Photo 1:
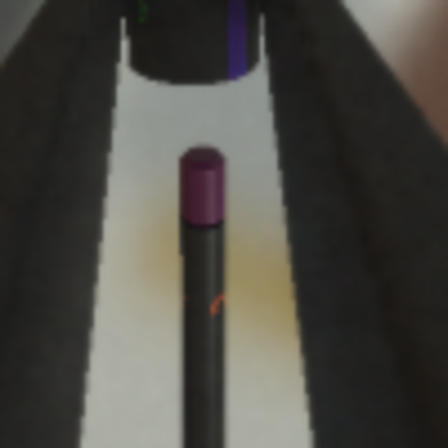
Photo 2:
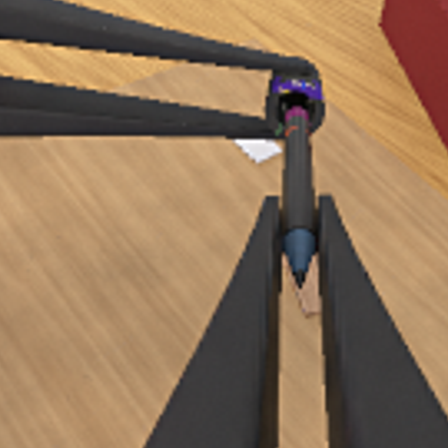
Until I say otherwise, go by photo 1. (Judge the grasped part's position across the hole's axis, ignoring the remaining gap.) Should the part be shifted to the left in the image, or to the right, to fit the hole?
It should be shifted to the left.

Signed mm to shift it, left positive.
1.4 mm

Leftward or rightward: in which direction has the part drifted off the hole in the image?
Rightward
